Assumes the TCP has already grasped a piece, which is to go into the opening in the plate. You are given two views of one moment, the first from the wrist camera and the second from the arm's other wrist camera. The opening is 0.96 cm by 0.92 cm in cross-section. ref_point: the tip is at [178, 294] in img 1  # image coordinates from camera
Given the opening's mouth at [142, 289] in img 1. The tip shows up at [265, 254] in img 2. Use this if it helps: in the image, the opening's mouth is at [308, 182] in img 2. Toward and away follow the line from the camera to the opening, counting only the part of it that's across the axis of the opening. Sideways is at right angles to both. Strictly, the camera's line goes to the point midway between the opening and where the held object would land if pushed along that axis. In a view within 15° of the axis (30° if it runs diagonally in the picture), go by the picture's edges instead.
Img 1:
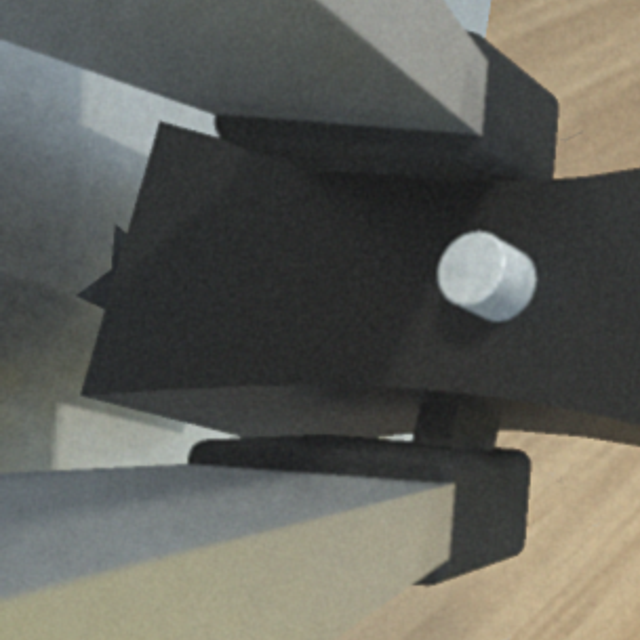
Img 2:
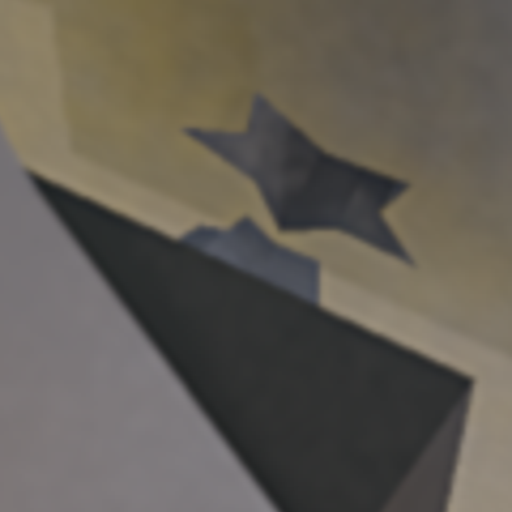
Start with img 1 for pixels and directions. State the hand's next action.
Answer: Twist the piece 5.8° anticlockwise, as seen from its rear end. Then push it straight in.
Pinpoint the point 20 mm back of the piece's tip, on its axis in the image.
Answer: [408, 308]
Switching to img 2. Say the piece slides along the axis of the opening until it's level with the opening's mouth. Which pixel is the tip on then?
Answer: [303, 181]
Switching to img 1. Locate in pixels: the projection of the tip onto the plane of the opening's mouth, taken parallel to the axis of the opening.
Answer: [143, 292]
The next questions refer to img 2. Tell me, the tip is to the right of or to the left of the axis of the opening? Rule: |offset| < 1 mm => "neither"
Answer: neither
